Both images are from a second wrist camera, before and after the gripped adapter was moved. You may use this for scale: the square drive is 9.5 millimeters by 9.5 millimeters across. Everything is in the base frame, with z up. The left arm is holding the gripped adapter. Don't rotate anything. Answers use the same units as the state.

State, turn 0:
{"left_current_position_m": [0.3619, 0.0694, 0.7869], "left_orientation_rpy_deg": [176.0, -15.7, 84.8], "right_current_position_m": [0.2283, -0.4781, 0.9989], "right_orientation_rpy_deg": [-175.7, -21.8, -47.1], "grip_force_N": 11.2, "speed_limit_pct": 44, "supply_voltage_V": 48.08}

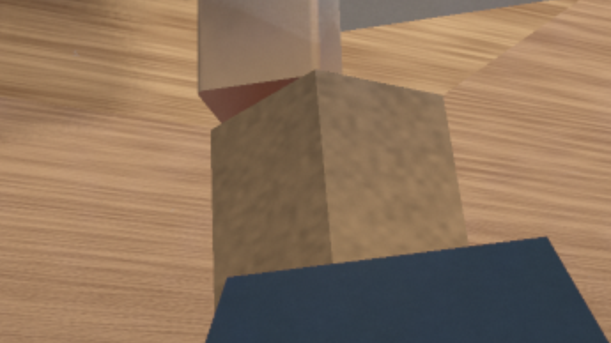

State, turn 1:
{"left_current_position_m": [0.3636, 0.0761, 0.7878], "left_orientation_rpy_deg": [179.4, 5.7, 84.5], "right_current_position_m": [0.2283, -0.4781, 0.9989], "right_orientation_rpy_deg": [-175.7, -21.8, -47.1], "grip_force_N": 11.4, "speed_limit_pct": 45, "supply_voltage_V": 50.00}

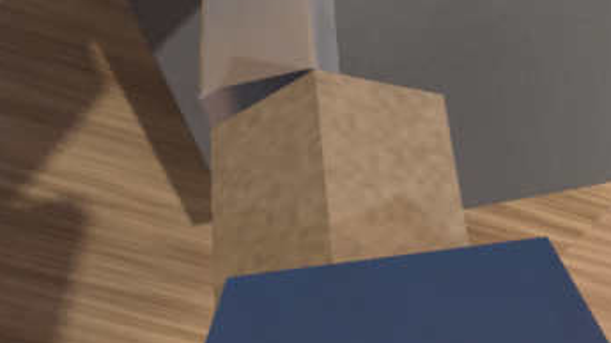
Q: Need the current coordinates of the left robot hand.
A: [0.3636, 0.0761, 0.7878]
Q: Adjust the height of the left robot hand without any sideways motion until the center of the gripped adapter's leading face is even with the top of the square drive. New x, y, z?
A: [0.3636, 0.0761, 0.7838]
